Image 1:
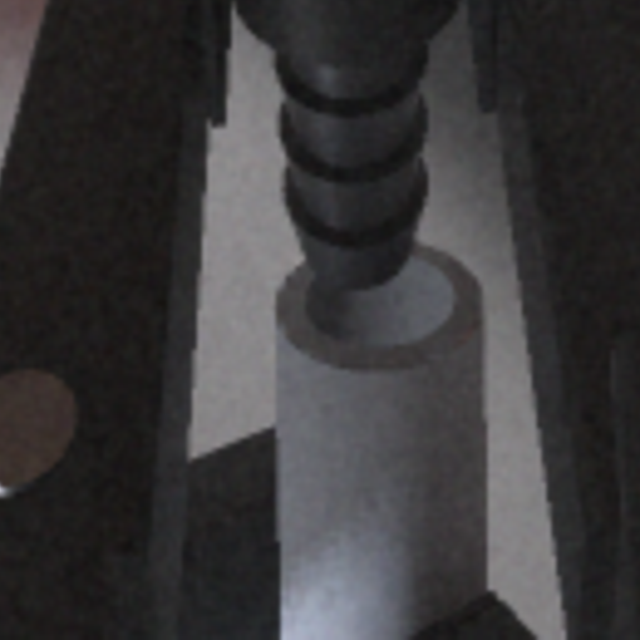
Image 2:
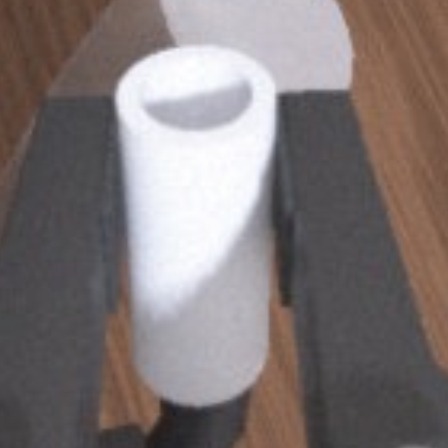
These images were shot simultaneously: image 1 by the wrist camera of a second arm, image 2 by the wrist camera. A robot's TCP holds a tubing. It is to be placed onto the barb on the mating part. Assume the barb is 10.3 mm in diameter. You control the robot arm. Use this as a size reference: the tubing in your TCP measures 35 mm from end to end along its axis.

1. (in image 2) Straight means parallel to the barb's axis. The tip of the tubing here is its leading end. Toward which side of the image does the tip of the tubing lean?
Right

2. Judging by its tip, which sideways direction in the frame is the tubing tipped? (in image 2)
Right

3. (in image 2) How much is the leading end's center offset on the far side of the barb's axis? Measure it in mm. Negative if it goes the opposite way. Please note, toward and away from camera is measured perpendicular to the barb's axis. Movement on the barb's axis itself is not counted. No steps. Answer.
-1.0

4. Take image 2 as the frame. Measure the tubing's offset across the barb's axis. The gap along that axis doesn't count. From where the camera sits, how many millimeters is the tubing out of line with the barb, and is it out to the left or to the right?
2.8 mm, to the left

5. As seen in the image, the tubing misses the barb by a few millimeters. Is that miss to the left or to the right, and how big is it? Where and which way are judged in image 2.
To the left, 2.8 mm

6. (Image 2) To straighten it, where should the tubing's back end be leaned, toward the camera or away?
It should be leaned away from the camera.

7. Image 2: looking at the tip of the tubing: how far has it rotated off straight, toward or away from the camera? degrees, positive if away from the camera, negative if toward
+17°
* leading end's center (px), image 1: (379, 297)
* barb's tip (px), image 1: (357, 239)
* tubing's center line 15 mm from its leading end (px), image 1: (382, 495)
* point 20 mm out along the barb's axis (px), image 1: (363, 411)
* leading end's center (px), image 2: (200, 346)
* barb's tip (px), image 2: (218, 370)
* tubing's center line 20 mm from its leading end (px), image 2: (198, 213)
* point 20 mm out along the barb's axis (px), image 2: (274, 219)
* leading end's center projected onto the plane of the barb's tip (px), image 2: (193, 366)
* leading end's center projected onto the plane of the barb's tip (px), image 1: (378, 272)

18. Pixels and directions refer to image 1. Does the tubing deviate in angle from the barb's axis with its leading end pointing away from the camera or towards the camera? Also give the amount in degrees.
22 degrees away
